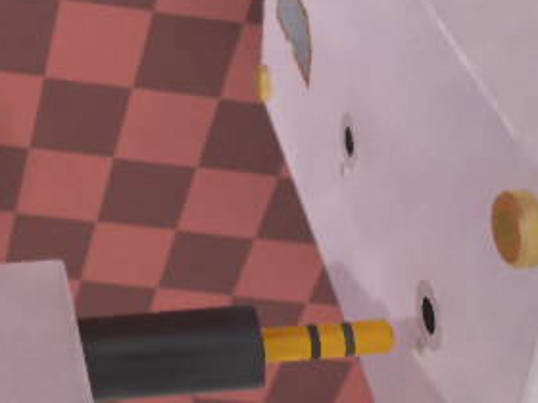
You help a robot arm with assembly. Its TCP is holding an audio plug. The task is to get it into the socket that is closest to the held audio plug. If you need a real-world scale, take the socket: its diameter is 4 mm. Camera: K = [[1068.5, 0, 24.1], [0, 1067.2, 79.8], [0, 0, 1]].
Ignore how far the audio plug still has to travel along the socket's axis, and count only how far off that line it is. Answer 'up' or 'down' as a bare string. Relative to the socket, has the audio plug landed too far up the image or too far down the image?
down
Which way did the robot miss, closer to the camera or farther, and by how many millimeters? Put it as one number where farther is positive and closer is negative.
-2.1 mm
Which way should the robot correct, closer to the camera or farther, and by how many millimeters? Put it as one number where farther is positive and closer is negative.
+2.1 mm
